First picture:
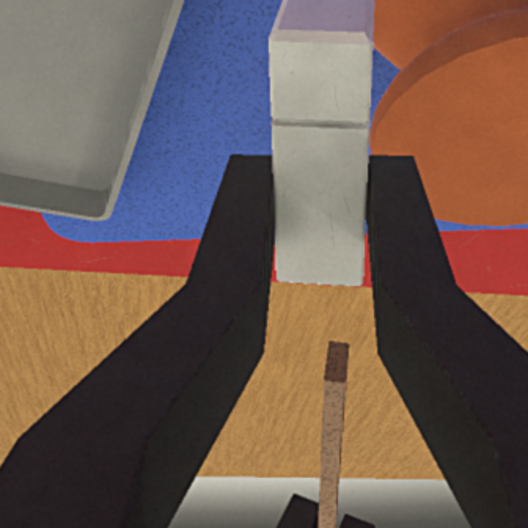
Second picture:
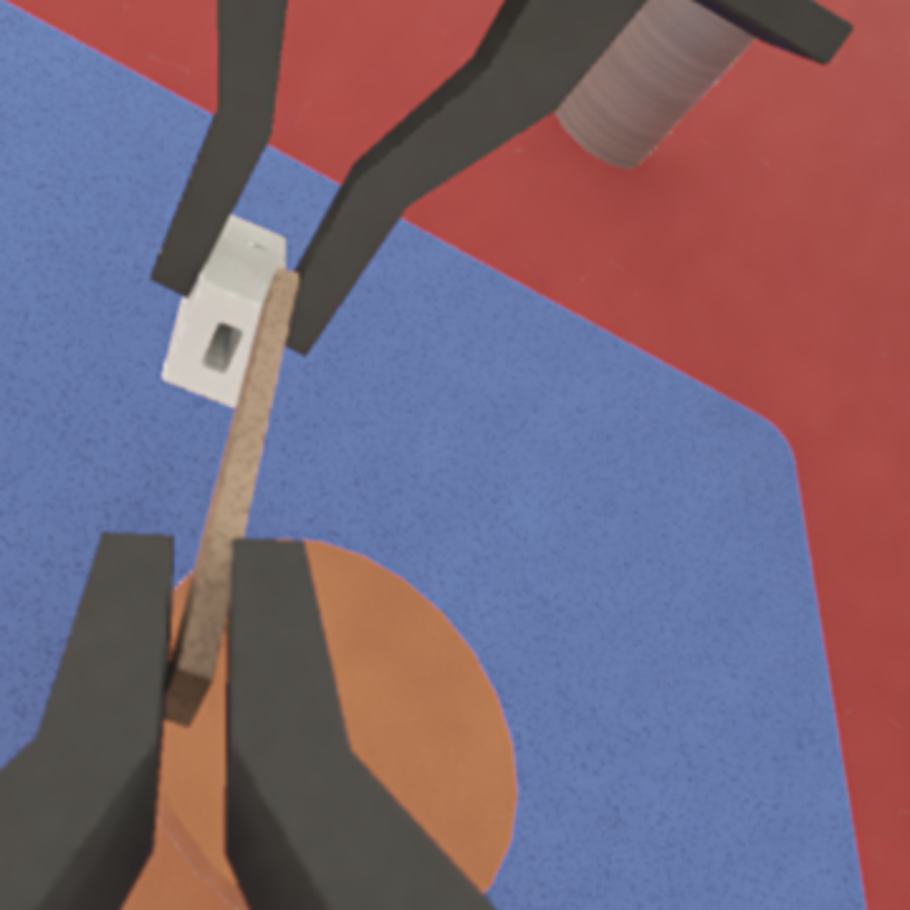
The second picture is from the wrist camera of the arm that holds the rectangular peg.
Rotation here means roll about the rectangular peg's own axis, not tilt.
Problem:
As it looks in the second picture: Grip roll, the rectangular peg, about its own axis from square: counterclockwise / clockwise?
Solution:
clockwise
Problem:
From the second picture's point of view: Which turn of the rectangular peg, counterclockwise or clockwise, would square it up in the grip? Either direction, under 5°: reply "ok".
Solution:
counterclockwise
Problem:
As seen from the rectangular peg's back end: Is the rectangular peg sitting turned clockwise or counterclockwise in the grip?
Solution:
clockwise
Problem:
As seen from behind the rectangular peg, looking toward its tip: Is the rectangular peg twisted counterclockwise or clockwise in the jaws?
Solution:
clockwise
